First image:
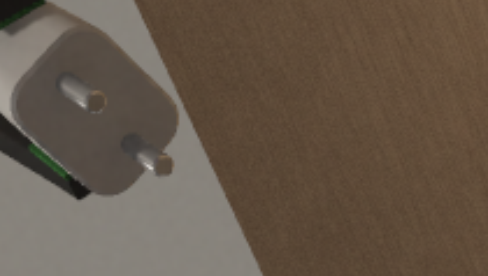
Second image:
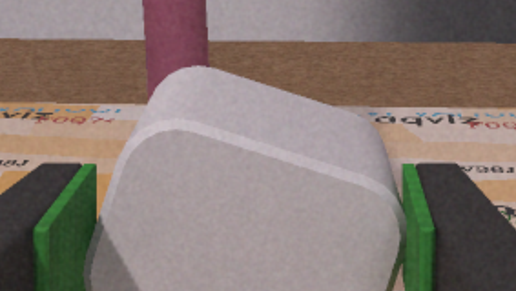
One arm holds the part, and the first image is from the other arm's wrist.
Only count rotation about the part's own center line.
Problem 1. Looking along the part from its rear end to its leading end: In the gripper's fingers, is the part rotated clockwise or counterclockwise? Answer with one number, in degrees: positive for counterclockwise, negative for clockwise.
-18
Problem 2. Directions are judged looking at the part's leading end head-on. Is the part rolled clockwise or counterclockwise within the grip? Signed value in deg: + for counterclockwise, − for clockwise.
18
